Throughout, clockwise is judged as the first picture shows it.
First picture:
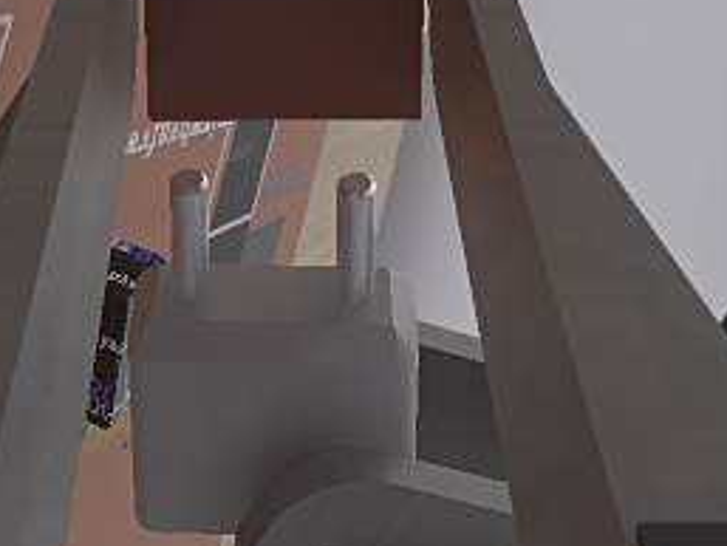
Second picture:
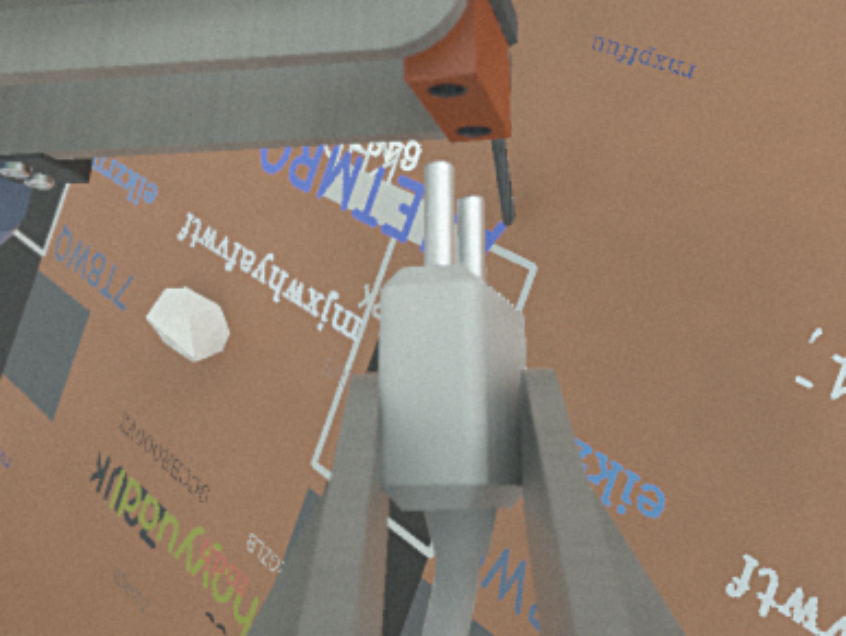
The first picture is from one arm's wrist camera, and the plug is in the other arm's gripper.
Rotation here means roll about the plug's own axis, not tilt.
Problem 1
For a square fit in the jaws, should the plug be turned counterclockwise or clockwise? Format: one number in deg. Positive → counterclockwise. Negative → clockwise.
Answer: 15
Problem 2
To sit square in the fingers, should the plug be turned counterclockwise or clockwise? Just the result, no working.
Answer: counterclockwise
